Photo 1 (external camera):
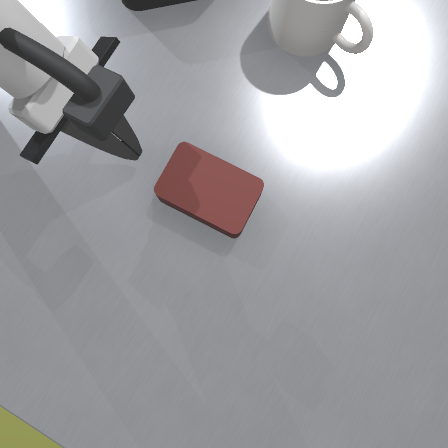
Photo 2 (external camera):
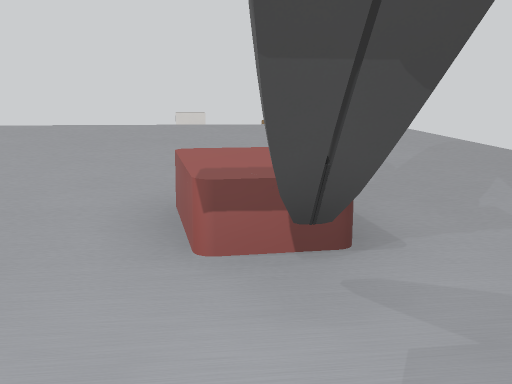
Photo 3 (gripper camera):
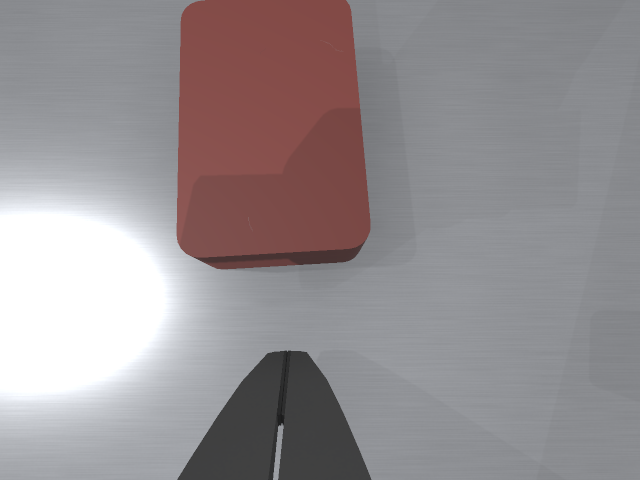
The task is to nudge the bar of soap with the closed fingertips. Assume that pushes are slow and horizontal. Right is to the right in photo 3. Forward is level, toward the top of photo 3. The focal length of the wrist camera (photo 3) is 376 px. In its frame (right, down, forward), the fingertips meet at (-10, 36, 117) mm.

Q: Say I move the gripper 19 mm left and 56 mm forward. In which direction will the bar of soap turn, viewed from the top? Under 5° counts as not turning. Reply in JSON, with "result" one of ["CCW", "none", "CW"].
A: {"result": "CW"}

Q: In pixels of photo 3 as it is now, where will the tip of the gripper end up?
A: (235, 183)
